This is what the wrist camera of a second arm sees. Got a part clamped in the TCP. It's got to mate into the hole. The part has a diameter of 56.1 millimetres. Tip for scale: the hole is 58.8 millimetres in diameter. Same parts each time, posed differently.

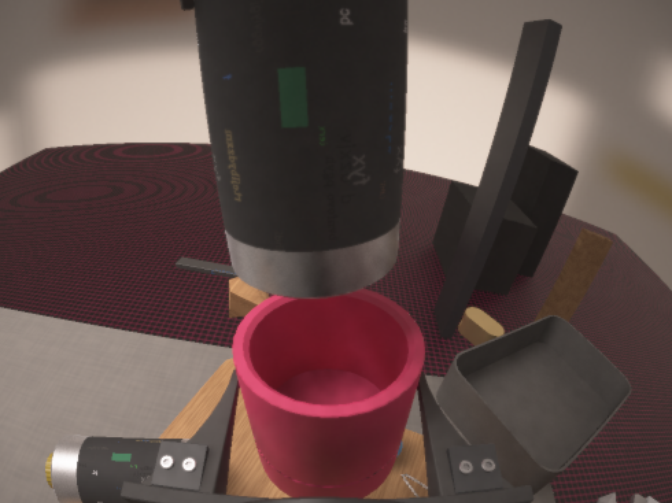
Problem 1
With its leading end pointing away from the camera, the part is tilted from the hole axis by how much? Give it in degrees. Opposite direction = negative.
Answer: 0

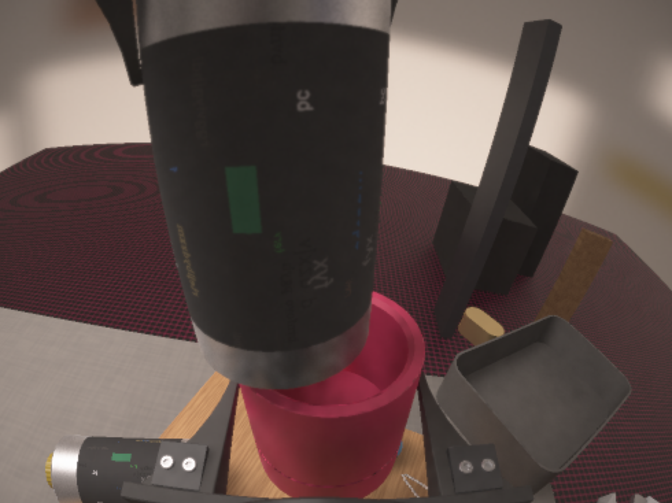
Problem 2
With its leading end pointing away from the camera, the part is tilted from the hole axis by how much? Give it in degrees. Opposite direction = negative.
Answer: 0

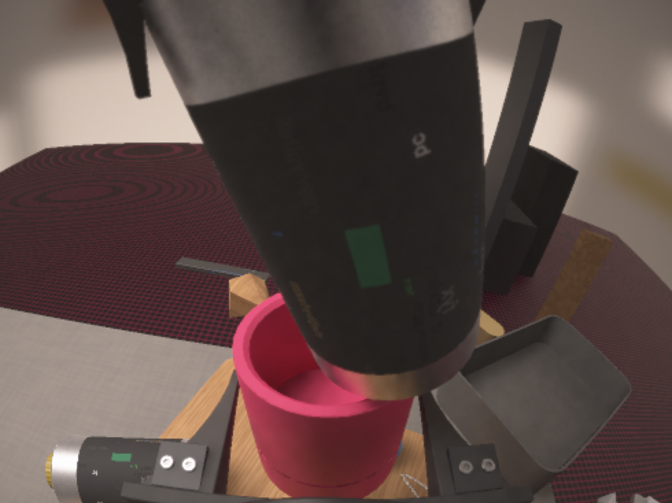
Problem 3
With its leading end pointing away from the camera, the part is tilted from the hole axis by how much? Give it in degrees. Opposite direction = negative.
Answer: 12

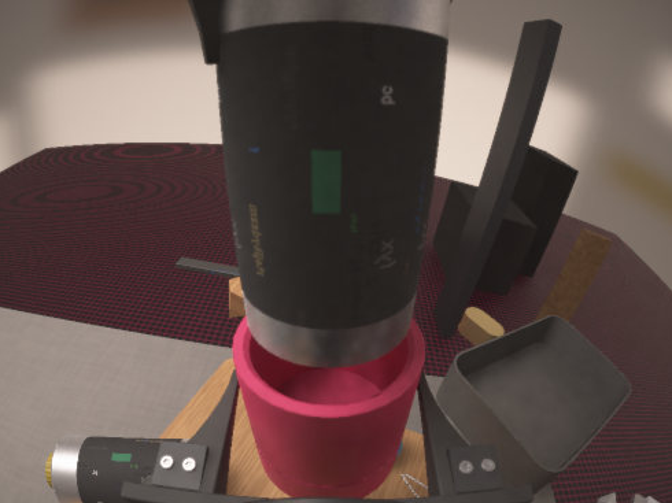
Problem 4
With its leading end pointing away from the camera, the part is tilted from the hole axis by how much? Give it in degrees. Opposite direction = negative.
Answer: 0

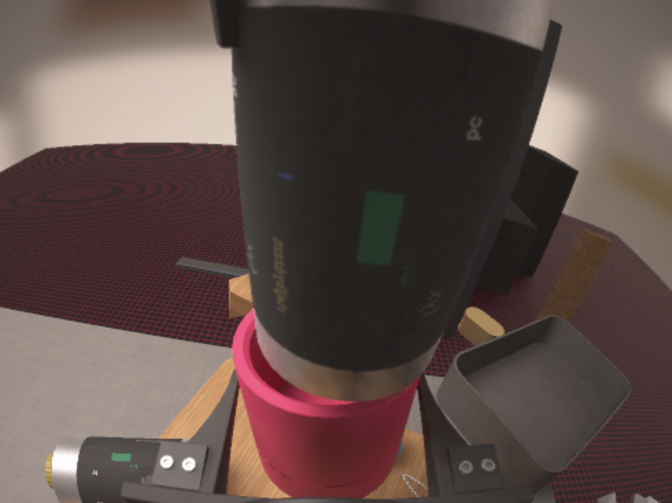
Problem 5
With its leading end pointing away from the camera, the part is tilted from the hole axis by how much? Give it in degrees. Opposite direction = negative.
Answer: 9

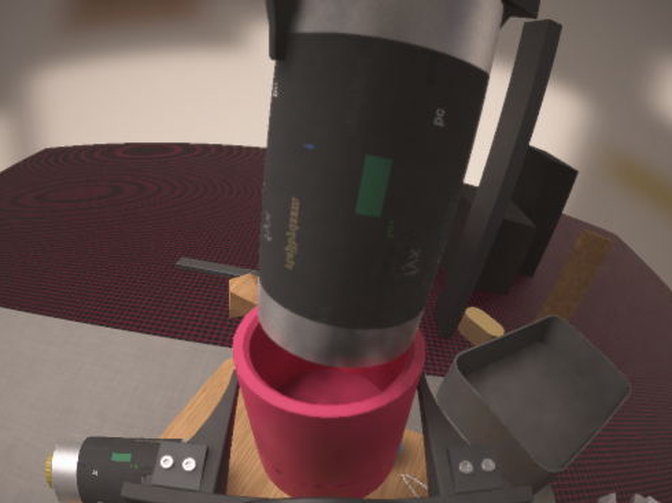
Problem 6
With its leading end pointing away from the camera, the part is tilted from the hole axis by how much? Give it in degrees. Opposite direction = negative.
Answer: -3
